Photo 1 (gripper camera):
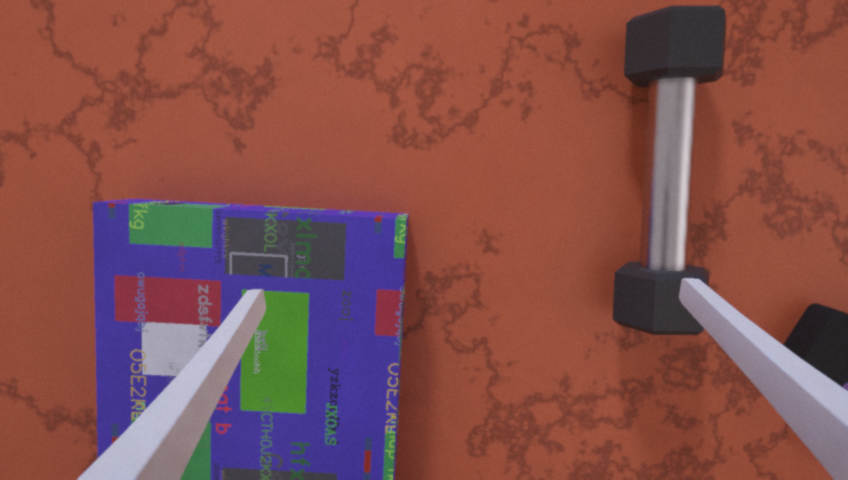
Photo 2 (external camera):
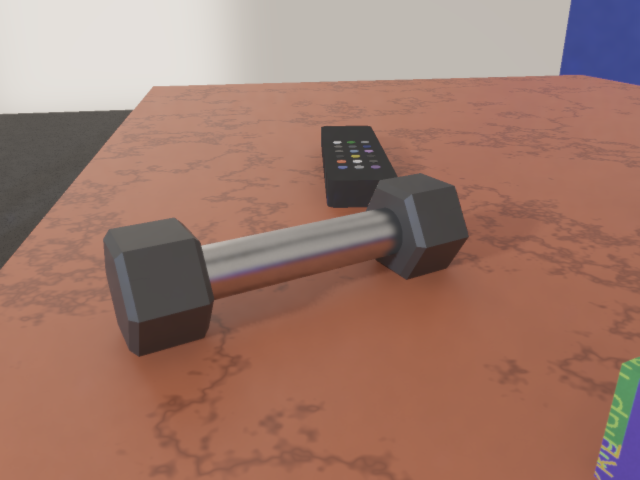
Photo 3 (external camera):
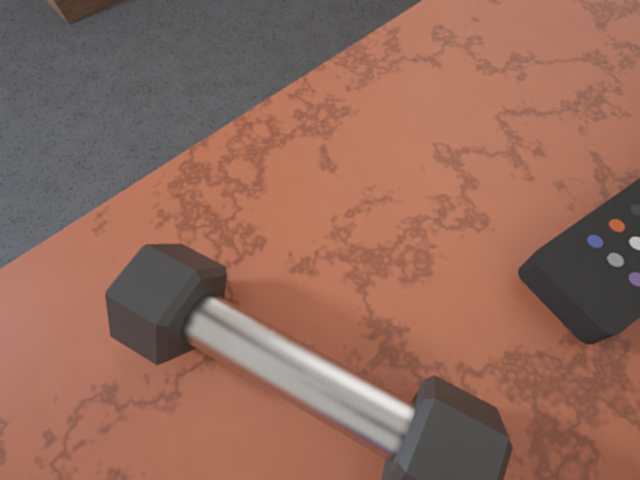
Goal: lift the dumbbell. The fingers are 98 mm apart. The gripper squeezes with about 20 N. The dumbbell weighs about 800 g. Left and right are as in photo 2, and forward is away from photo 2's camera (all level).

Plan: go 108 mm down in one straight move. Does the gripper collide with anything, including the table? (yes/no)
no
